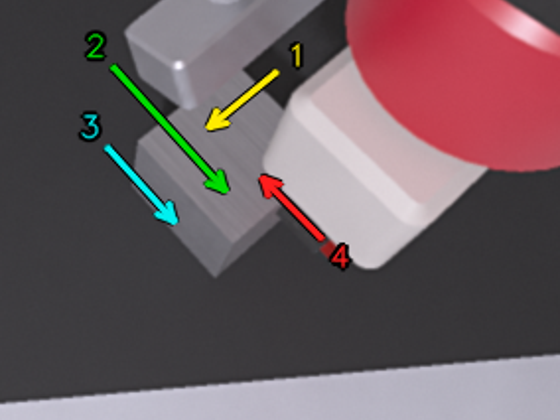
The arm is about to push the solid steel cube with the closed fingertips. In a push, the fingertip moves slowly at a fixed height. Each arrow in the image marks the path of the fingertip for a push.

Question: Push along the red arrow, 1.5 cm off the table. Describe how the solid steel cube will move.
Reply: It slides, and turns counterclockwise by about 20° (seen from above).
